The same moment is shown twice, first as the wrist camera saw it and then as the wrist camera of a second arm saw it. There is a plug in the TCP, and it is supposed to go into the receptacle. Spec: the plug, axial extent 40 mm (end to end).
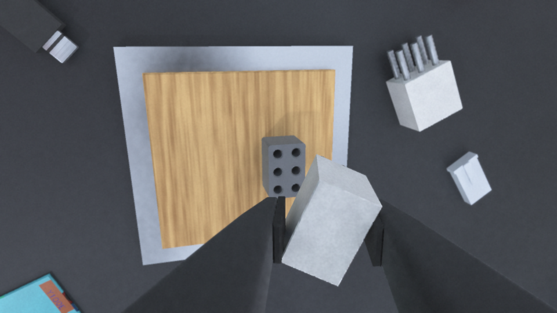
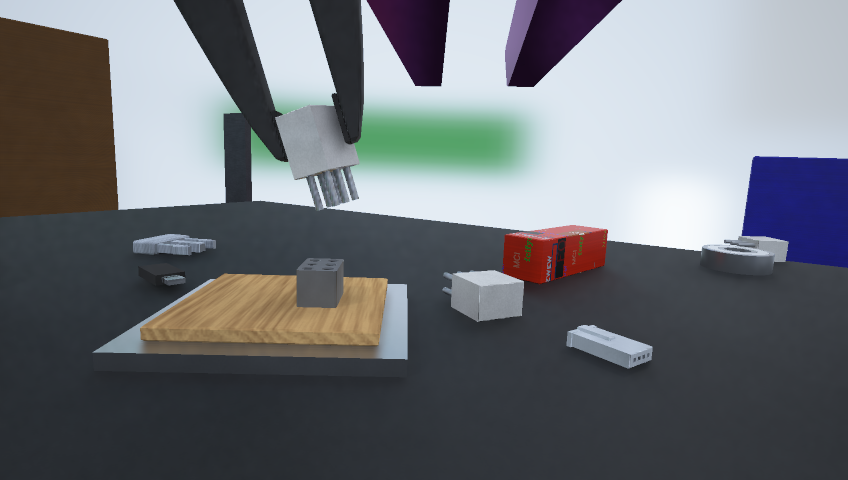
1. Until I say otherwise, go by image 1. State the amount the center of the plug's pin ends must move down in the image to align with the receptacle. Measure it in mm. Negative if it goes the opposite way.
+3.1
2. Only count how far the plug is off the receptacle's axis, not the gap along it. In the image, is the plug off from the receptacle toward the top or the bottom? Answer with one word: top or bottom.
top
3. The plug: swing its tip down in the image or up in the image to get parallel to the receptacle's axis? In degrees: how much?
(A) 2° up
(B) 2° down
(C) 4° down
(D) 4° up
A
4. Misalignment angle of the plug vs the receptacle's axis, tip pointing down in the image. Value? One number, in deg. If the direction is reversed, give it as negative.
+2
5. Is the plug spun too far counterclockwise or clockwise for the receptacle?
Clockwise
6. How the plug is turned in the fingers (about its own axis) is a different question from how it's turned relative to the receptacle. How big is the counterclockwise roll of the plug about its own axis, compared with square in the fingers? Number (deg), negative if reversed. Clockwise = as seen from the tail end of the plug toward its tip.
-24
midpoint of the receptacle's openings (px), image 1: (287, 171)
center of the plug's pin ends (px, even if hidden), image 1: (322, 184)
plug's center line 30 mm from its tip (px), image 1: (326, 219)
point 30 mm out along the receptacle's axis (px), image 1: (309, 199)
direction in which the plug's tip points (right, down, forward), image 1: [0.07, -0.26, 0.96]
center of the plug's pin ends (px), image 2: (338, 204)
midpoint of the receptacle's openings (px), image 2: (321, 264)
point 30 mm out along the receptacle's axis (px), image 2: (321, 192)
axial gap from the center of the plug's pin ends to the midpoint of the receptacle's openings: 25.1 mm
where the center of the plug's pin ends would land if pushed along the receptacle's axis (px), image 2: (337, 263)
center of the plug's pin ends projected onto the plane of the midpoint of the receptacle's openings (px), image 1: (301, 163)
